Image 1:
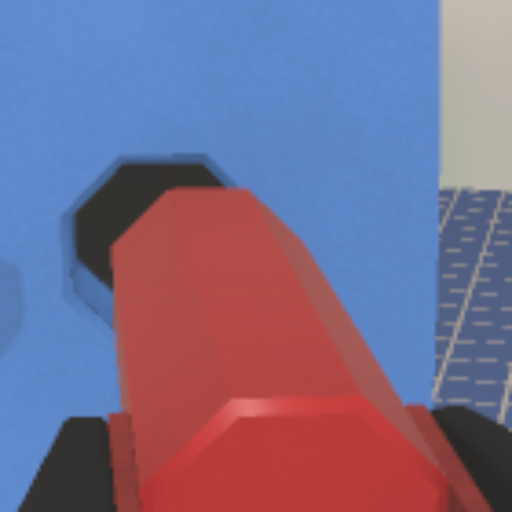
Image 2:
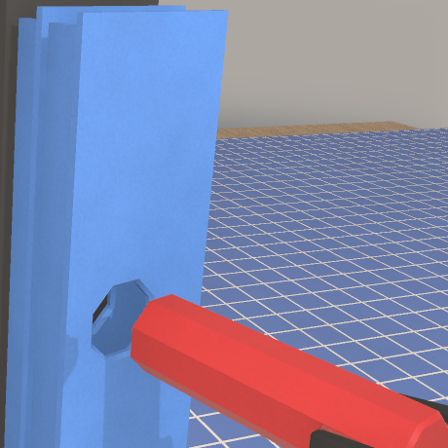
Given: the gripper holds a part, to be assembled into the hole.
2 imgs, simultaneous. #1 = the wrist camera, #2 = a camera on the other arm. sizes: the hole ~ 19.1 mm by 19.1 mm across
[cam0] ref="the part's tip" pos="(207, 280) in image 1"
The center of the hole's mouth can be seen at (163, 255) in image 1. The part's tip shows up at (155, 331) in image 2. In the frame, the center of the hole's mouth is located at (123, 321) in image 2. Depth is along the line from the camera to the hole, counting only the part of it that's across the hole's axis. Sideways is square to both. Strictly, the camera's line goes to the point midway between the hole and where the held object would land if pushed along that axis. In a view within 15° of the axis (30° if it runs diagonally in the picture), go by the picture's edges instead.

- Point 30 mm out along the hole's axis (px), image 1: (172, 335)
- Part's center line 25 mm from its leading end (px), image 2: (236, 371)
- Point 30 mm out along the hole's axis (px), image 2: (214, 369)
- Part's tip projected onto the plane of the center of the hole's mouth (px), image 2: (135, 320)
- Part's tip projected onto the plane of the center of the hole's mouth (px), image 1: (204, 262)

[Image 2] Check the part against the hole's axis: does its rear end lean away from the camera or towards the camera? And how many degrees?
1° away

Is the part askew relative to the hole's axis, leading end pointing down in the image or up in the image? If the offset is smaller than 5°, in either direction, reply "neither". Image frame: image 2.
neither

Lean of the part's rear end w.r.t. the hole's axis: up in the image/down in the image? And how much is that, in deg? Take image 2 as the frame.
1° up

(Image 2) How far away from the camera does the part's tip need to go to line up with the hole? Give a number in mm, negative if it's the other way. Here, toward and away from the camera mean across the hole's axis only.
-3.9

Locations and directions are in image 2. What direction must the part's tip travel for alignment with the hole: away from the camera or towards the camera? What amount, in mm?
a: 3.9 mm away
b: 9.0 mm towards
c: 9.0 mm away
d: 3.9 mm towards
d

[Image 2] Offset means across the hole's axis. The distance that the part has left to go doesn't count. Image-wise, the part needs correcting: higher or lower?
Lower

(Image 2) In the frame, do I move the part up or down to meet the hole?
down
